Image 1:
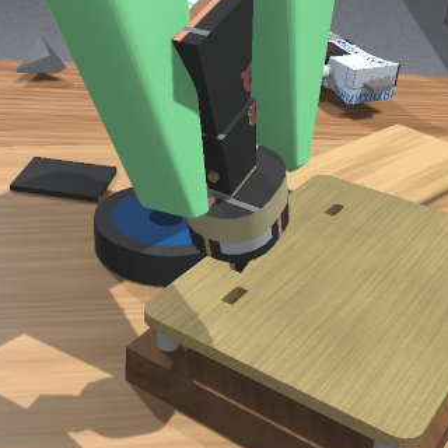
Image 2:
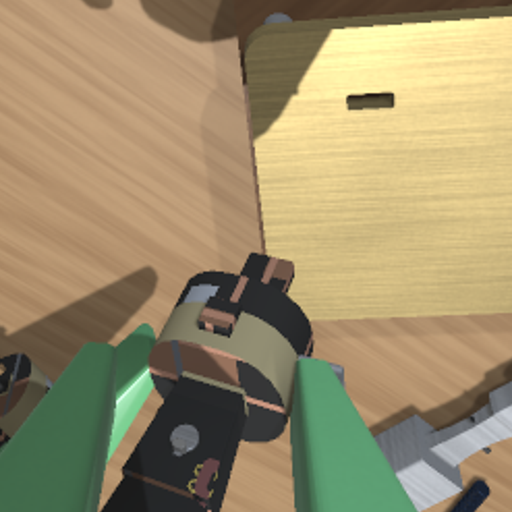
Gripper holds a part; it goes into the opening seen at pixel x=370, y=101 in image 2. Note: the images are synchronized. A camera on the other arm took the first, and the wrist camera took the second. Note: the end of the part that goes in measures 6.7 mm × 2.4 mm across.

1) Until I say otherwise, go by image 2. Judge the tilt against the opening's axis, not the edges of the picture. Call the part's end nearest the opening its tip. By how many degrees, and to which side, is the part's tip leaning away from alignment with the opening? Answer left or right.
21 degrees, right

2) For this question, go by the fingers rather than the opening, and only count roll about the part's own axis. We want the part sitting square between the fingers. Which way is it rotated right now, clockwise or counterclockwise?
Right now it's rotated counterclockwise, by 9°.

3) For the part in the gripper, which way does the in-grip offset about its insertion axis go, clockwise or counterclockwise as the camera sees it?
counterclockwise

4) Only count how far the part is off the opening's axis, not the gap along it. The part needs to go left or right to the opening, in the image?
Right

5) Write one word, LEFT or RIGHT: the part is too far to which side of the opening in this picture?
LEFT

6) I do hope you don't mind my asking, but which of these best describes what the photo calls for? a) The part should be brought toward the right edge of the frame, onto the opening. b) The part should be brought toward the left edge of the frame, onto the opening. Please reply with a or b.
a

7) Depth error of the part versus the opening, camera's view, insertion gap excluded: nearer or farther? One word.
farther

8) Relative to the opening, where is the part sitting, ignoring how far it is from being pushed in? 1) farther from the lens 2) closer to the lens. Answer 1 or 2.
1
